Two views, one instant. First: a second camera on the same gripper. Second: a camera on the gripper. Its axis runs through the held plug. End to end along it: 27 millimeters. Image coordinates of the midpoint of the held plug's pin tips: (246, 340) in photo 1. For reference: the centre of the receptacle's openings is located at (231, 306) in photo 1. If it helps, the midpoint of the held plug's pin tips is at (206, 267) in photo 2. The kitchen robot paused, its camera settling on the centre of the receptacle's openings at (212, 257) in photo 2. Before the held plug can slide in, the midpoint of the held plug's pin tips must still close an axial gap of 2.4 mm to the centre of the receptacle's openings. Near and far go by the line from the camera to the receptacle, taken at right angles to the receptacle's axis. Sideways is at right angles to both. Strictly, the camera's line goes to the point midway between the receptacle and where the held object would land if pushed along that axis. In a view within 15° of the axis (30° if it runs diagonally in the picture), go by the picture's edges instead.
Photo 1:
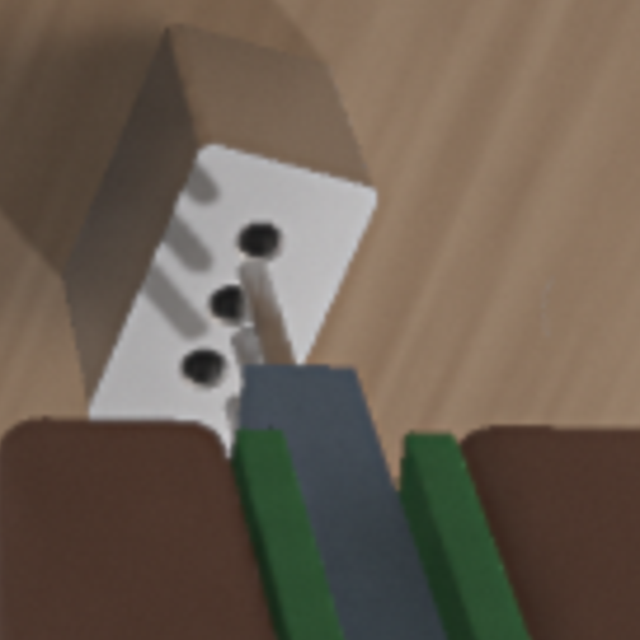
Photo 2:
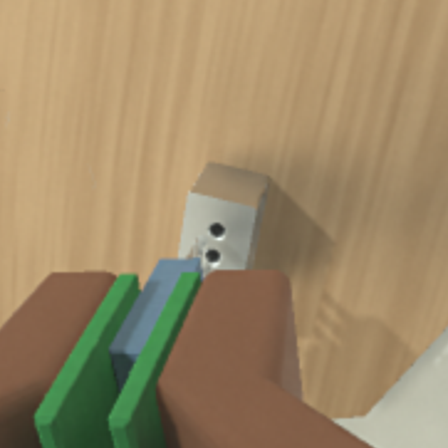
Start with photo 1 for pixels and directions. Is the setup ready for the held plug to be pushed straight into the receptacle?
No. Roll the held plug 16° clockwise, as seen from its back end. Then push it straight in.
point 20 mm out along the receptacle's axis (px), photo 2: (169, 350)
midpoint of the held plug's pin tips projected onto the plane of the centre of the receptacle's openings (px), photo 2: (210, 258)
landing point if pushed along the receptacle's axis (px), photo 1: (236, 304)
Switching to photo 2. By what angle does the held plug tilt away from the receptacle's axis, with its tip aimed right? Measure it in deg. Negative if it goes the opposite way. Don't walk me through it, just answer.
0
